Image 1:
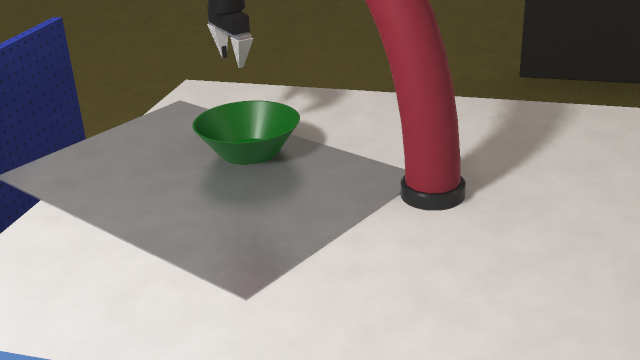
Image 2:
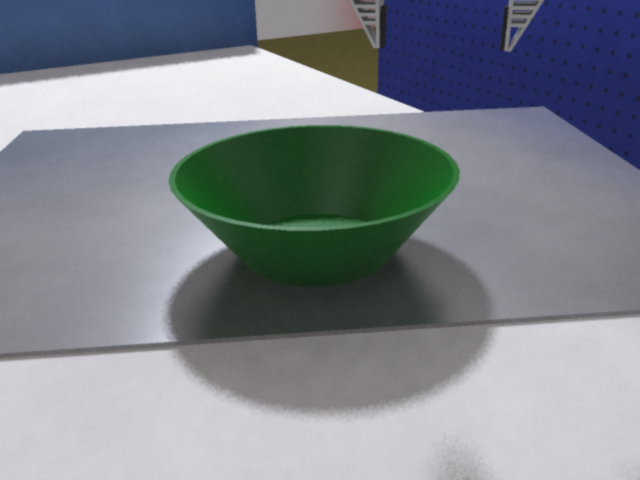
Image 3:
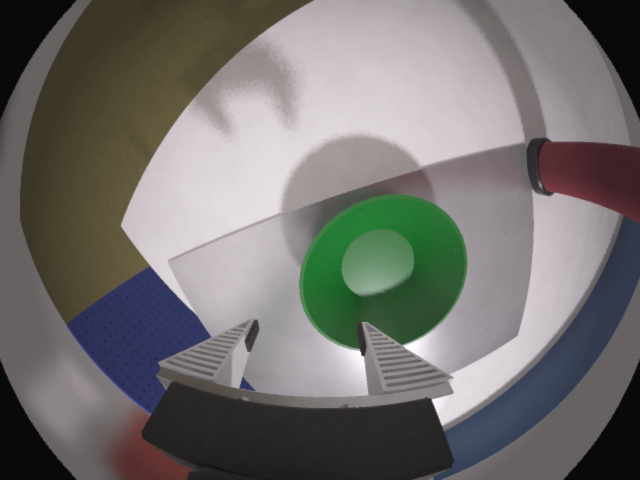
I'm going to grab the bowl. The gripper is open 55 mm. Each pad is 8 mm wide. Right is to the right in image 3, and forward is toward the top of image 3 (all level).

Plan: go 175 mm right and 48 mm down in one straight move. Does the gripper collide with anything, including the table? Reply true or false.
false
